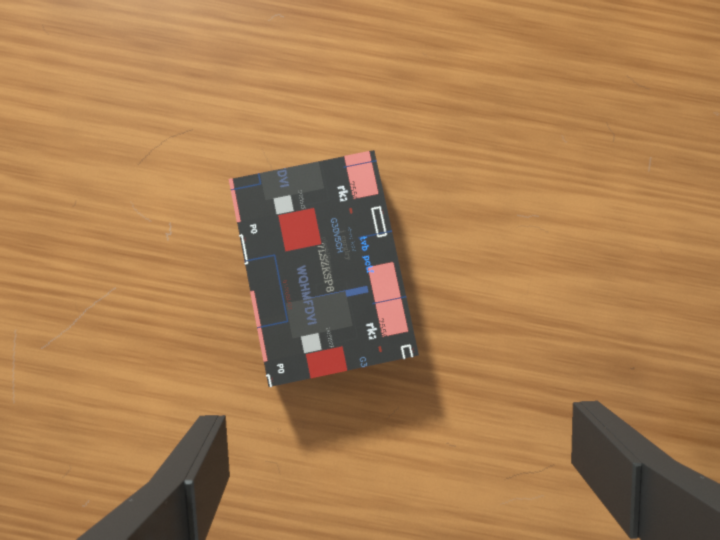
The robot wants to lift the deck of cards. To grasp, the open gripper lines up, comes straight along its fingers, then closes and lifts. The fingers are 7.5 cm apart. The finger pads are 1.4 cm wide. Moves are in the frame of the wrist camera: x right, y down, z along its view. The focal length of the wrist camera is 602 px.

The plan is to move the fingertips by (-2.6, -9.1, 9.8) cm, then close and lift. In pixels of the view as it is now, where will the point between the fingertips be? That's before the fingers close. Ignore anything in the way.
(315, 127)

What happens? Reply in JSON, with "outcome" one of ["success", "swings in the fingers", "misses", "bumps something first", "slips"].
{"outcome": "misses"}
